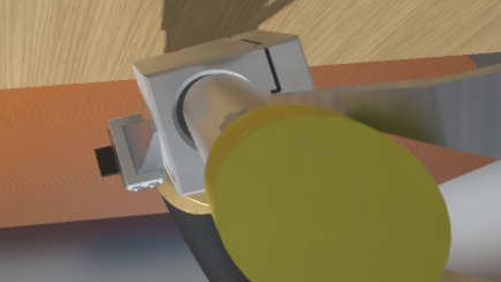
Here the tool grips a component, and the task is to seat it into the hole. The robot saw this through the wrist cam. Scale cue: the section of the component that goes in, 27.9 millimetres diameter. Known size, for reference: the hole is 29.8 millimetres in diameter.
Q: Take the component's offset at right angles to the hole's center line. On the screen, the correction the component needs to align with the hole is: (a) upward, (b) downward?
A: (b) downward
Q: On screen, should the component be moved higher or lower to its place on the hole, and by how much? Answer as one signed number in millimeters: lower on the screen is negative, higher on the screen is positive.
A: -2.5 mm
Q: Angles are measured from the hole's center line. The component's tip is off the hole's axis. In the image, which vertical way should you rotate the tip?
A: Up
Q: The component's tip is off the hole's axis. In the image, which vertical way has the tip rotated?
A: Down
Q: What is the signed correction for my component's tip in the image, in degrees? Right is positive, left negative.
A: -7°
